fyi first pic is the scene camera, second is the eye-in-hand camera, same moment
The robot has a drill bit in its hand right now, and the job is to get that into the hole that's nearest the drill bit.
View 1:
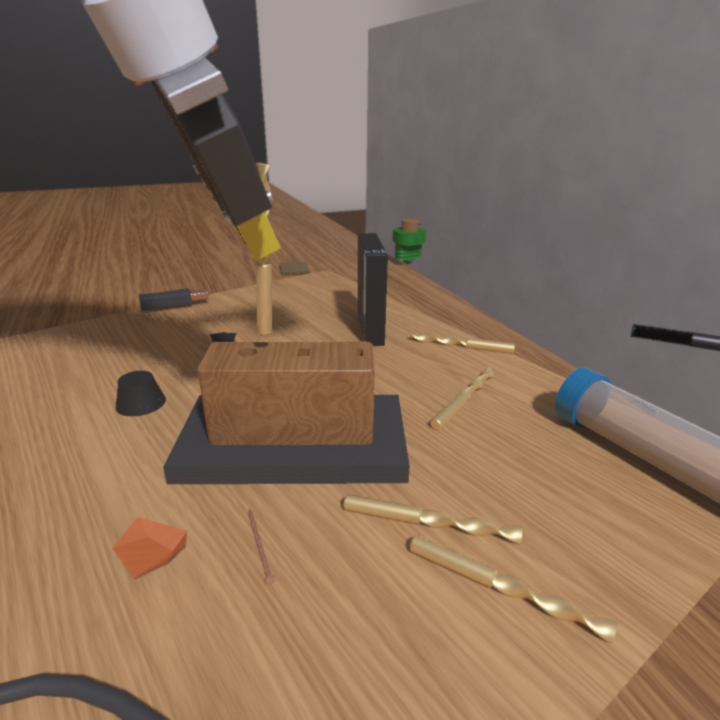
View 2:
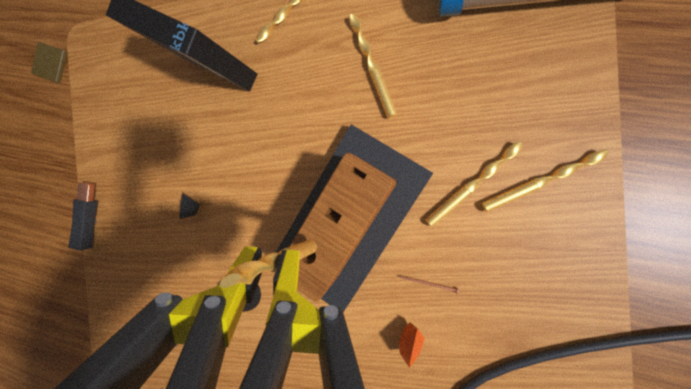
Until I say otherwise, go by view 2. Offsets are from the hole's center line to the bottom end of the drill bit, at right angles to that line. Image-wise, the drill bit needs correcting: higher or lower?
Lower
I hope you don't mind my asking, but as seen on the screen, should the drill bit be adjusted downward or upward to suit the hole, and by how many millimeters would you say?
Downward, 8.4 mm
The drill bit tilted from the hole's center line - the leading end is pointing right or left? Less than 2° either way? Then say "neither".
neither
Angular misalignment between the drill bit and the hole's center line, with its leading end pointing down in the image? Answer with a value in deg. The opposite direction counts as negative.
4
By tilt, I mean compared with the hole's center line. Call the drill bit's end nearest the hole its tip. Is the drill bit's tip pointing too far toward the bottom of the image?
Yes
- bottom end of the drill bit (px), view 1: (264, 332)
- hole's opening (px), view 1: (247, 352)
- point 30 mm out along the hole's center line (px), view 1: (242, 299)
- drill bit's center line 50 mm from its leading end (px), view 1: (263, 236)
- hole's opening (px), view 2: (308, 256)
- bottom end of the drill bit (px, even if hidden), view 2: (310, 246)
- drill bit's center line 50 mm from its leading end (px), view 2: (274, 262)
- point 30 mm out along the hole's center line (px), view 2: (289, 269)
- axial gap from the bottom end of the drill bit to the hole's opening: 11.4 mm
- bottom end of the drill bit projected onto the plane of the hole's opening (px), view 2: (316, 242)
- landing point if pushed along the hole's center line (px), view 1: (266, 352)
